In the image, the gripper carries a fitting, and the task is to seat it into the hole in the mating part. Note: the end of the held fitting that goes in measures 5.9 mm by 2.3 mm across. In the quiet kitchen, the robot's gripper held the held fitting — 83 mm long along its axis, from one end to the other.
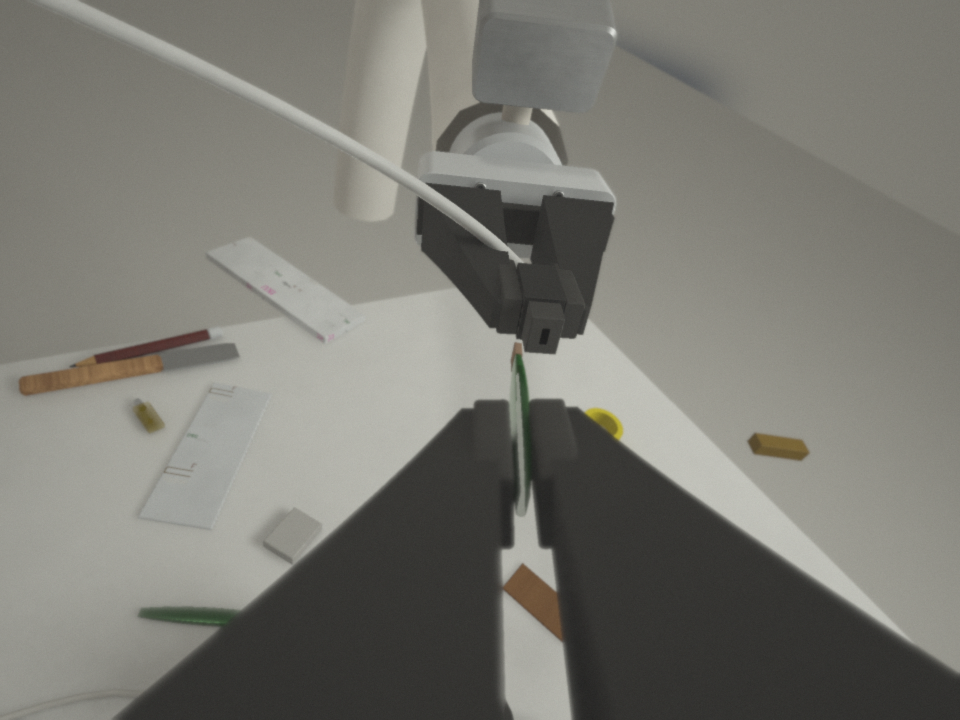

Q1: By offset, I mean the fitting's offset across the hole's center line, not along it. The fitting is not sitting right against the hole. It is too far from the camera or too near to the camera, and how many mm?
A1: Too near to the camera, by 3 mm.
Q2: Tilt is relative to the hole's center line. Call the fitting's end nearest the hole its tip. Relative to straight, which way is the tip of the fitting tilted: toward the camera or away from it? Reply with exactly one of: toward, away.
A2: away
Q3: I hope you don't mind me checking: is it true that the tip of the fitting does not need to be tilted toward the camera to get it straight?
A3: No
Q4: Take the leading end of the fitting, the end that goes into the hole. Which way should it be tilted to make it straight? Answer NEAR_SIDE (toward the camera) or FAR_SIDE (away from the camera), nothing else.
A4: NEAR_SIDE
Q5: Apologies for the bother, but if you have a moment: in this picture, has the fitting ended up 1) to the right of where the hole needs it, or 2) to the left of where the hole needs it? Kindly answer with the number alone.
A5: 2
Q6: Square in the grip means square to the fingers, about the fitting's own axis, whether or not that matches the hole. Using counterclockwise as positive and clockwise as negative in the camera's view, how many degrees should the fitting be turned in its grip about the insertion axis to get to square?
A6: +12°
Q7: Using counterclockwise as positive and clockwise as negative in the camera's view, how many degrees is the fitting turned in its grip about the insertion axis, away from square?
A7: -12°
